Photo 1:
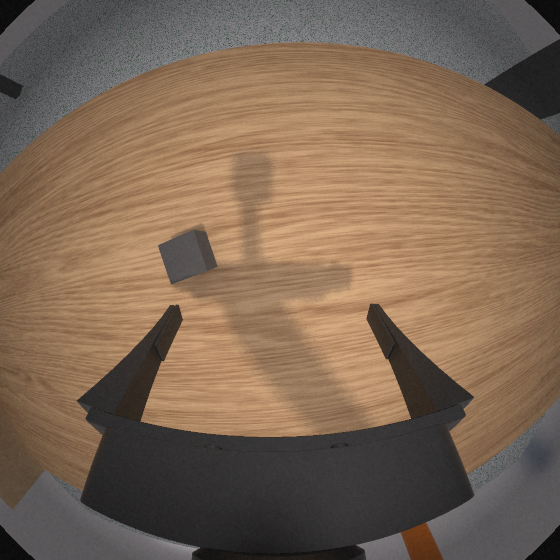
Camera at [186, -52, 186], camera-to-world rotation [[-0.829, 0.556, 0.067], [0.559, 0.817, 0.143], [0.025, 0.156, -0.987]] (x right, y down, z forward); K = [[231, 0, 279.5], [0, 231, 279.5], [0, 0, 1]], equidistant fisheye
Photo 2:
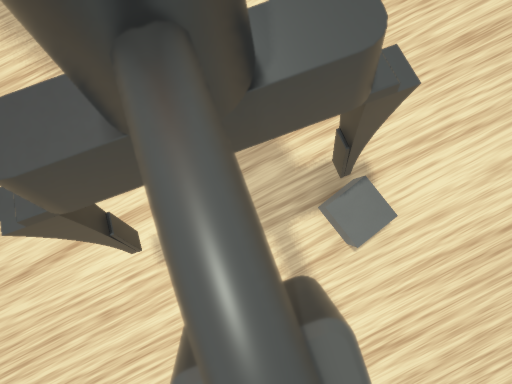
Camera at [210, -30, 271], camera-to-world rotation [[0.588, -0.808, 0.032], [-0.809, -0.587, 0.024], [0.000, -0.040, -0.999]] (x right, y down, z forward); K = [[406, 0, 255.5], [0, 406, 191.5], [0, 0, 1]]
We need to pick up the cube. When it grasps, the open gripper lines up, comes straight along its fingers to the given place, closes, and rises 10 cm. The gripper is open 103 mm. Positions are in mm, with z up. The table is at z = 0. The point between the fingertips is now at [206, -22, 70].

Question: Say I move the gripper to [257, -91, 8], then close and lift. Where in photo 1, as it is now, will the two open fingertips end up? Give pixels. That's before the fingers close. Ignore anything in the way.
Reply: [126, 257] and [236, 253]

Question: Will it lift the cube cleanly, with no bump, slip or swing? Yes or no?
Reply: Yes
